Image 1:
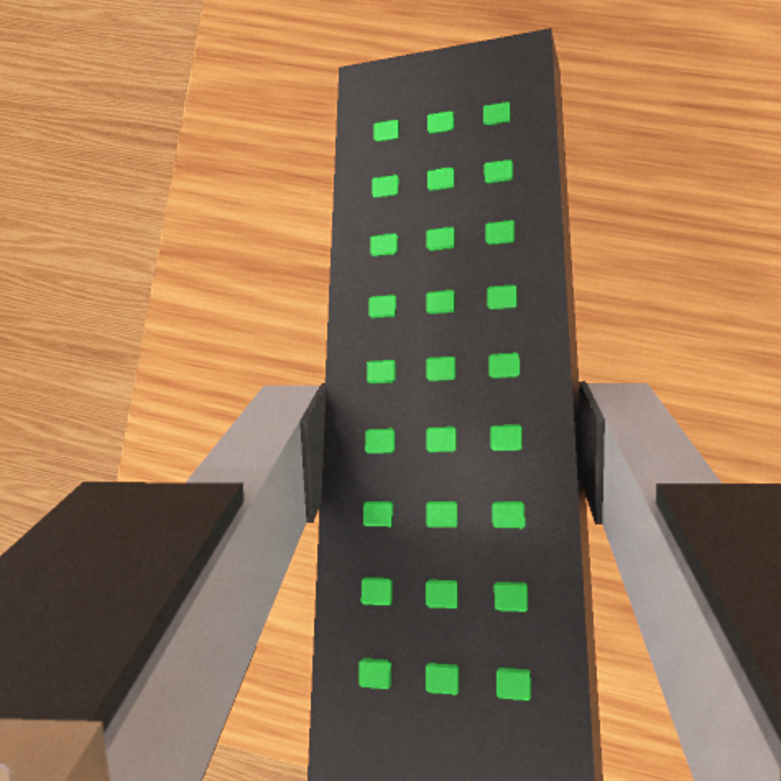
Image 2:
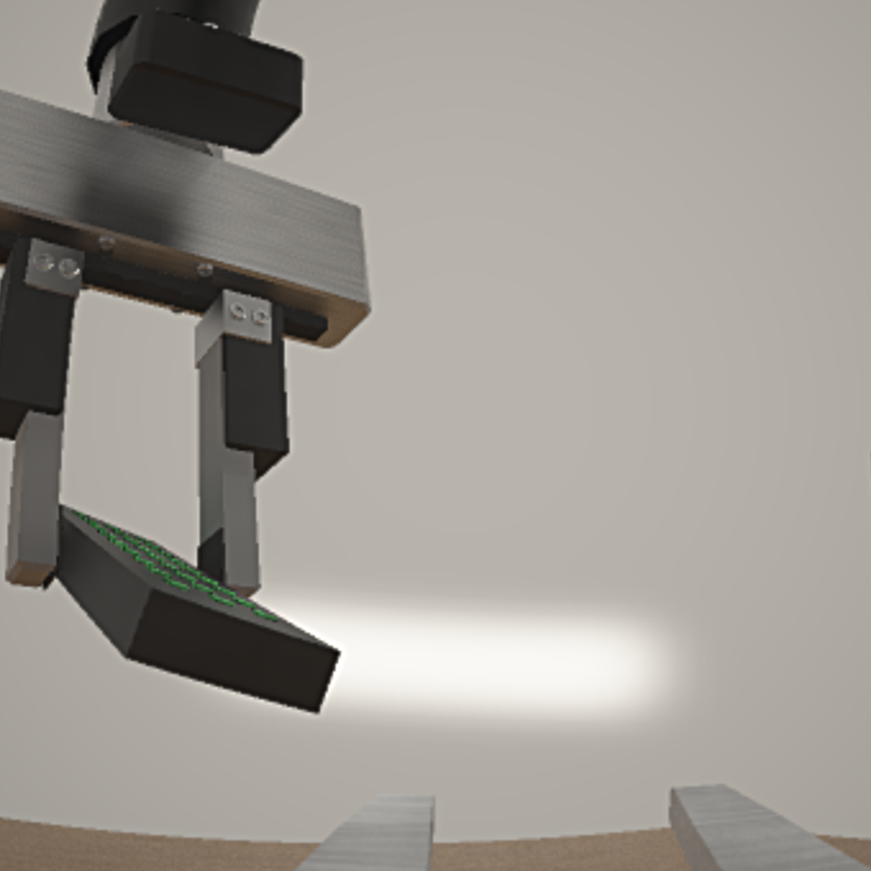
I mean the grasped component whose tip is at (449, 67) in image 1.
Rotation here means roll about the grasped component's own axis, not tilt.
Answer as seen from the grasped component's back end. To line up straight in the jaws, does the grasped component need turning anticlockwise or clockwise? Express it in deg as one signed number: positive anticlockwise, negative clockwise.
-13
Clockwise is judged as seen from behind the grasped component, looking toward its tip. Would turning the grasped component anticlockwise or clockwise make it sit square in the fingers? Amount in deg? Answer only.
Clockwise, 13°
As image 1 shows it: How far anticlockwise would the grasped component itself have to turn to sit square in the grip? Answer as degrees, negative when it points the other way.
-13
